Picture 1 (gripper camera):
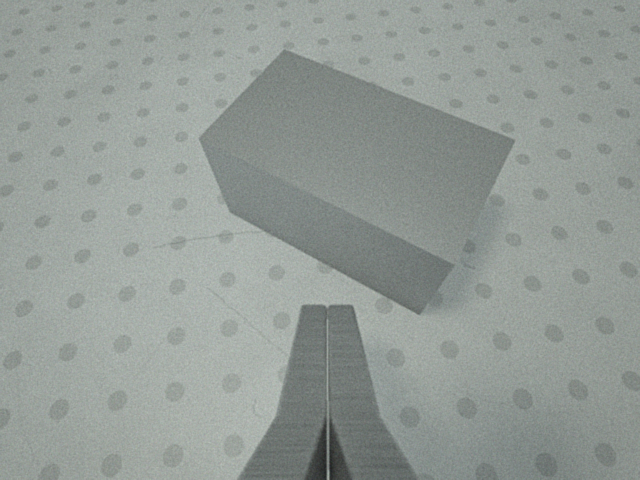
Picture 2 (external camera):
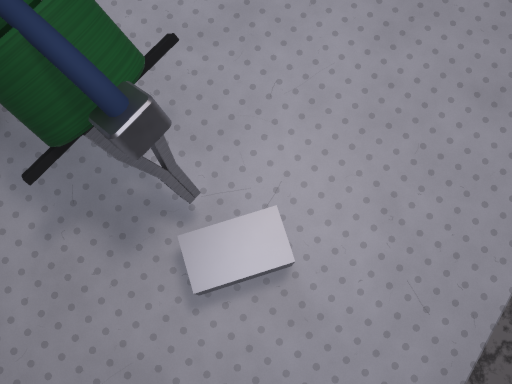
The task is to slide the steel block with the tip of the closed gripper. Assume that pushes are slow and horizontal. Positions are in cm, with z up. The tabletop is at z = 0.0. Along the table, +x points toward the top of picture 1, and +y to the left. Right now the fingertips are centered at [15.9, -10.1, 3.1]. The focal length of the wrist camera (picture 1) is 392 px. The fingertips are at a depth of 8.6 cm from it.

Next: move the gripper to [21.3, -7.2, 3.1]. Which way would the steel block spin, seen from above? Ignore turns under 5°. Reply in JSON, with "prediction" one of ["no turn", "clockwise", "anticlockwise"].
{"prediction": "clockwise"}

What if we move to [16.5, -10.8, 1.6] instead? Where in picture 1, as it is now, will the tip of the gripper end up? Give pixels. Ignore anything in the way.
[351, 327]

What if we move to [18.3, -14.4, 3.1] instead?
[499, 236]
